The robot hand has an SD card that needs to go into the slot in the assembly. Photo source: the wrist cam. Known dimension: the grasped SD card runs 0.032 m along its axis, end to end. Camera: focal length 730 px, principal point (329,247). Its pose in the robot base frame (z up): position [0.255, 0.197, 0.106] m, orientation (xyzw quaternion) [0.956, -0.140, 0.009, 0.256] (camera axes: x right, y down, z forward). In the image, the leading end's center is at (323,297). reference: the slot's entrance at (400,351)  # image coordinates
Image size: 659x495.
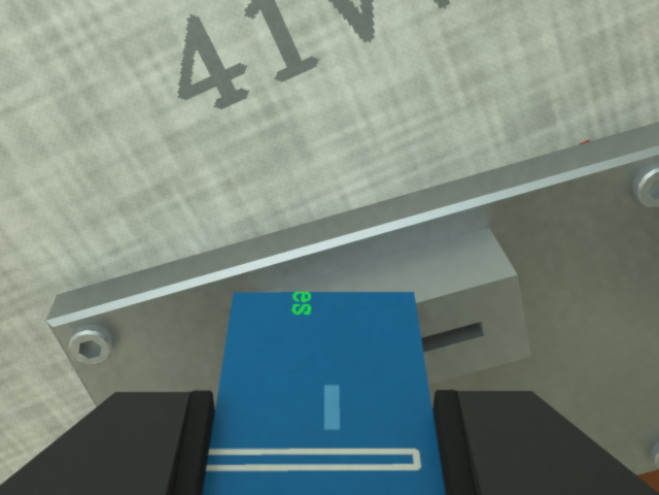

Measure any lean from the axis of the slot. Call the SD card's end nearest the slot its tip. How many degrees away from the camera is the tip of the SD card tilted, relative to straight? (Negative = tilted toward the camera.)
-6°

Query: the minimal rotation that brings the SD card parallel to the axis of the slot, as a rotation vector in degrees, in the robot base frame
[-6, 6, 0]

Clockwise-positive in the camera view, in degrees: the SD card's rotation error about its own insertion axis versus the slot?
15°

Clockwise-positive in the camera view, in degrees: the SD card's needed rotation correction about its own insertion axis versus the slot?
-15°

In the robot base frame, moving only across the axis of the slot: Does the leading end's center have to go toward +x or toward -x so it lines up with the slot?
+x

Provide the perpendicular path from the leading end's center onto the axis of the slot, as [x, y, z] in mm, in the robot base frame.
[7.8, -13.3, 0.0]

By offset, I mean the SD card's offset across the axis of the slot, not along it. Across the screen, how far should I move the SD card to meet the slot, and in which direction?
8.7 mm to the right

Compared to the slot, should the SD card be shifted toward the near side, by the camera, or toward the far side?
Toward the far side, 12.7 mm.

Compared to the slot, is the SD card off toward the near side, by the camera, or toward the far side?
Toward the near side, 12.7 mm.

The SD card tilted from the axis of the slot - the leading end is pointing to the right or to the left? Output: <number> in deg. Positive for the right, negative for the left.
+6

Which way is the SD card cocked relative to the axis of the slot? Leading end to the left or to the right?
right

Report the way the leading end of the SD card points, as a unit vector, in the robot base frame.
[0.11, 0.10, -0.99]
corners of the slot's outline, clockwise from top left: (315,367), (481,321), (484,335), (320,380)
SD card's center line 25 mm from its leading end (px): (323,450)
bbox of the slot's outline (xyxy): [315, 321, 484, 380]
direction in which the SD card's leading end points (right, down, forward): [-0.01, -0.60, 0.80]
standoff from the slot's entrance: 1.2 mm
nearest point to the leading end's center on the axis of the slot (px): (401,356)
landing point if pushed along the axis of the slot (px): (323,292)
